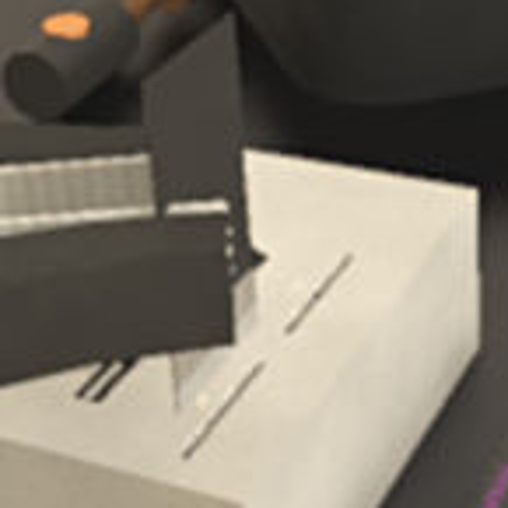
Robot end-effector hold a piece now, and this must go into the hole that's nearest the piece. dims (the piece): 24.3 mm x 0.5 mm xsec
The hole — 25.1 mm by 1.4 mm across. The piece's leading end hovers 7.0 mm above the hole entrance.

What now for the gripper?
It's lined up and straight, so slide it straight in.
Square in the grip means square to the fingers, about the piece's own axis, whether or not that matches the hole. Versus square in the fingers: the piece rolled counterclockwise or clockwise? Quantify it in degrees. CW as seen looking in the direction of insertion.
clockwise, 28.9°
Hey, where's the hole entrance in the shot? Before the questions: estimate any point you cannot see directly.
(224, 406)
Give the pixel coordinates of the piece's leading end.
(219, 366)
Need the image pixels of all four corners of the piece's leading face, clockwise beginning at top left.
(254, 324), (257, 325), (181, 412), (178, 411)
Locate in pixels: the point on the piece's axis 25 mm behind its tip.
(205, 216)
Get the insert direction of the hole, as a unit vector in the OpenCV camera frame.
[0.06, 0.91, 0.41]
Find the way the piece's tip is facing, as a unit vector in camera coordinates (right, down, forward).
[0.06, 0.91, 0.41]
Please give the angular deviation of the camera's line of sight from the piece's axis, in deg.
55.5°
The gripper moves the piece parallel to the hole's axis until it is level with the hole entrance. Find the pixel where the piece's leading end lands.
(223, 406)
